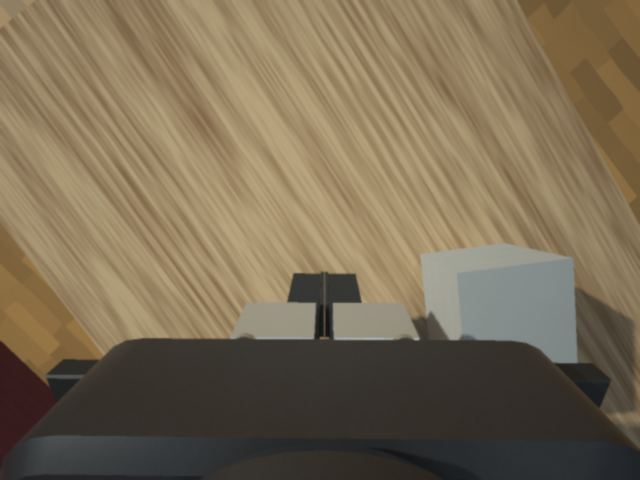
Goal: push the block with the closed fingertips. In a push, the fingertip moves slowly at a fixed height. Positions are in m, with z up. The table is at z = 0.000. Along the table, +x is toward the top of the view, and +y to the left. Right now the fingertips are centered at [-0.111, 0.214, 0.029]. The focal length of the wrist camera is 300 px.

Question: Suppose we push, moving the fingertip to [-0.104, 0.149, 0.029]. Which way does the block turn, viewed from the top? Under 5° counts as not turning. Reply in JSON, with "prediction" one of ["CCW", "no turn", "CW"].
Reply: {"prediction": "CW"}

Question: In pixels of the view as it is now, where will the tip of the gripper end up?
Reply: [495, 268]

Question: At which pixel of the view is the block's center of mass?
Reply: [488, 309]

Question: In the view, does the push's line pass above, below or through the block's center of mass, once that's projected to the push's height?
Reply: Above it
